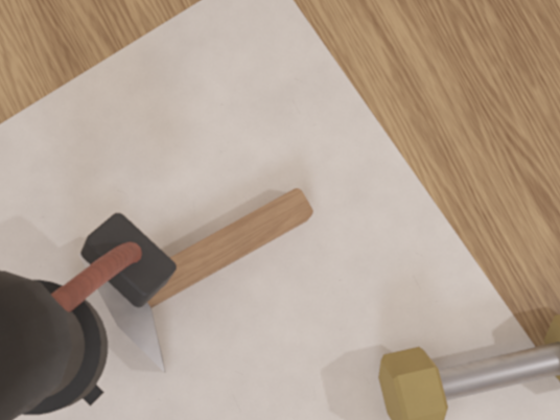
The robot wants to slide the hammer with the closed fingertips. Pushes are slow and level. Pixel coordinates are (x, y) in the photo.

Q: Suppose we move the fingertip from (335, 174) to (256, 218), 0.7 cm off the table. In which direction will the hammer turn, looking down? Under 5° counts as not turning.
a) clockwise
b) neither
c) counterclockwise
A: b
